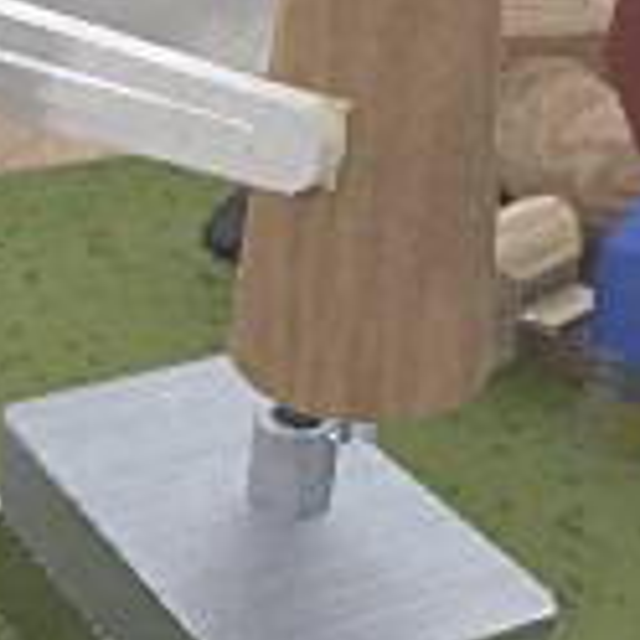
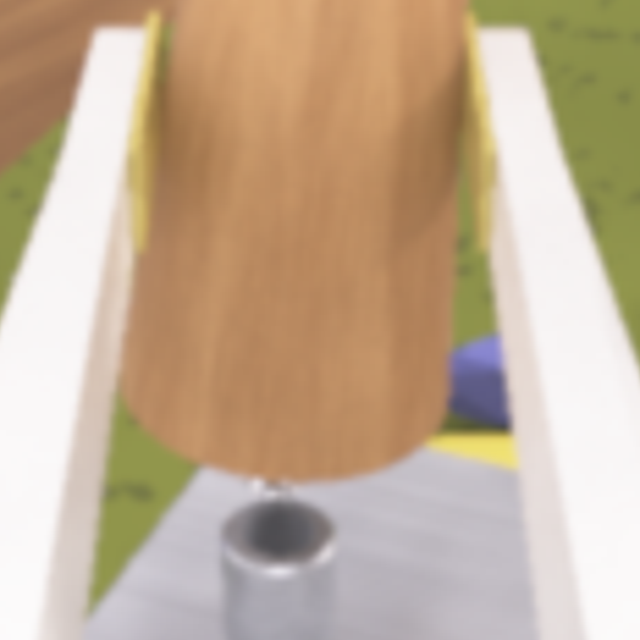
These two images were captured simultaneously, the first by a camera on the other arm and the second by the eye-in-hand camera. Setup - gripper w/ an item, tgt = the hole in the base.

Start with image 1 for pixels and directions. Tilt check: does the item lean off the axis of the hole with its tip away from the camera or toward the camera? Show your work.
If it were straight, the item would be seen about 59° from end-on
It's seen about 54° from end-on
Its tail end leans 59 - 54 = 5° toward the camera, so its tip points away from the camera
=> Away
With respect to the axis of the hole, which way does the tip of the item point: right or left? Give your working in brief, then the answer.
Tip at (351, 432)
50 mm back along its center line: (385, 45)
If it were straight, that would be at (409, 33)
The difference has a component of 22.6 px left
At about 9.63 px/mm, that's 22.6 / 9.63 = 2.3 mm
Its tail end leans asin(2.3 / 50) = 3° that way, so its tip points right
=> Right
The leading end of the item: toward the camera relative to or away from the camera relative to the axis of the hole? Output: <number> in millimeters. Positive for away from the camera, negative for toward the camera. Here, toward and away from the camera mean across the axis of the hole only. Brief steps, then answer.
Image 1: tip at (351, 432), hole at (298, 415)
Image 2: tip at (272, 480), hole at (278, 532)
Let g be the gap along the axis, d the offset away from image 1's camera, and s the offset to the right in image 1
s ≈ 6.6 mm
In image 1 it looks -1.2 mm out along the axis: 0.86 g + 0.51 d - 0.01 s = -1.2
In image 2 it looks -0.5 mm across the axis (right is positive): -0.89 d - 0.46 s = -0.5
Solving: g = 0.4 mm, d = -2.8 mm
=> -2.8
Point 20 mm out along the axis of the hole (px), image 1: (316, 270)
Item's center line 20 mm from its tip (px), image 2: (291, 308)
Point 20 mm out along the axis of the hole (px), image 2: (276, 357)
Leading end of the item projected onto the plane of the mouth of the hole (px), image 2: (272, 483)
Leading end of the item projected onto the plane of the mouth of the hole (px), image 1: (350, 435)
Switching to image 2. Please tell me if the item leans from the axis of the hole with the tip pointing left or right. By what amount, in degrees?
5° left
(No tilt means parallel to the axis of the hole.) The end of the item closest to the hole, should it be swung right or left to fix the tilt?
It should be swung right.
